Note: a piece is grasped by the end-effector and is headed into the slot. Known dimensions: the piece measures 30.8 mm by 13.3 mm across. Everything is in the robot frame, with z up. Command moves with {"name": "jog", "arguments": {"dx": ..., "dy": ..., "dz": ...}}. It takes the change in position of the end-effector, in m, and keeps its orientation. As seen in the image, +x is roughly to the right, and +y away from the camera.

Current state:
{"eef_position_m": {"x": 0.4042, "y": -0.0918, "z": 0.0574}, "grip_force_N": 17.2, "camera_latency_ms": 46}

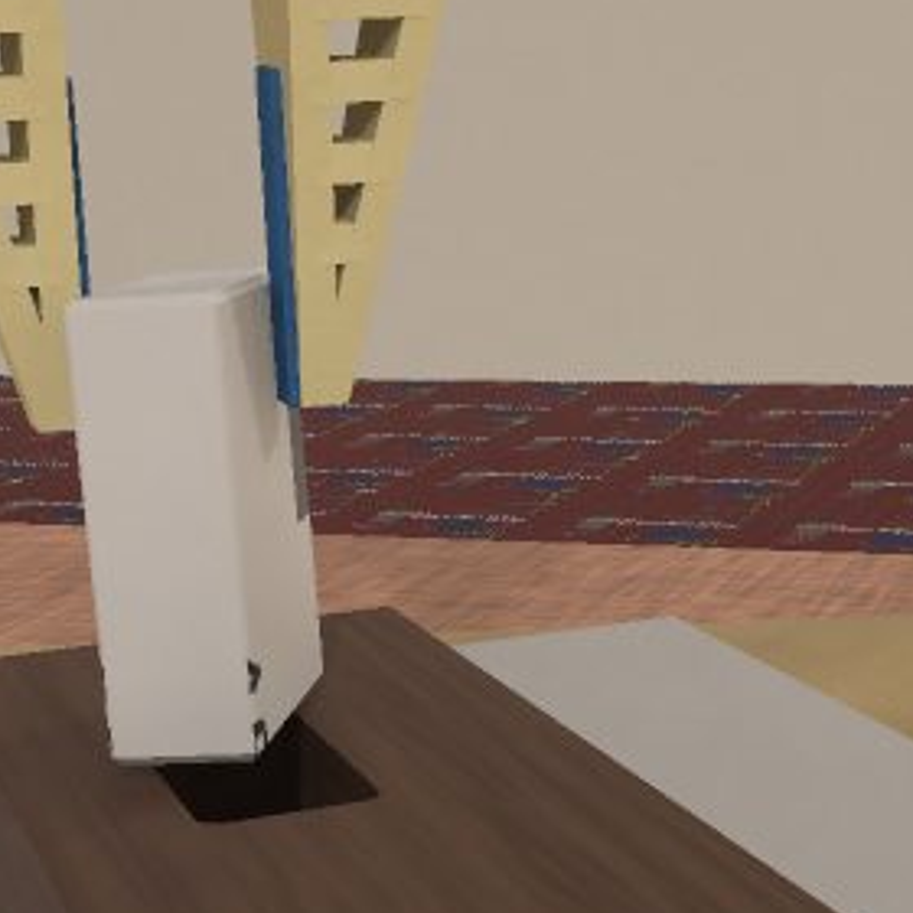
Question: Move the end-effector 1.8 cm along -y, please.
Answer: {"name": "jog", "arguments": {"dx": 0.0000, "dy": -0.0180, "dz": 0.0000}}
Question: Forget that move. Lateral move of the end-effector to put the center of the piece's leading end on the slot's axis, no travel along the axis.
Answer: {"name": "jog", "arguments": {"dx": 0.0025, "dy": -0.0076, "dz": 0.0000}}
